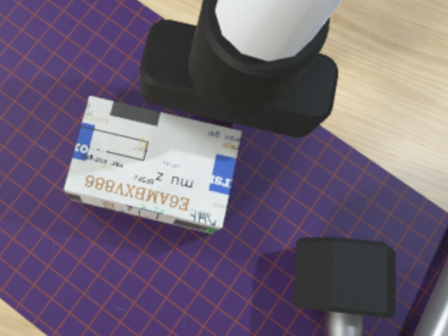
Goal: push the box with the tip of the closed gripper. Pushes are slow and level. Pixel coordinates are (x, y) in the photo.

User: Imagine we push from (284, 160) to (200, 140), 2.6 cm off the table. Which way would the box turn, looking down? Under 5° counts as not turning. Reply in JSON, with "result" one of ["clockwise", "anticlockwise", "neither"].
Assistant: {"result": "anticlockwise"}
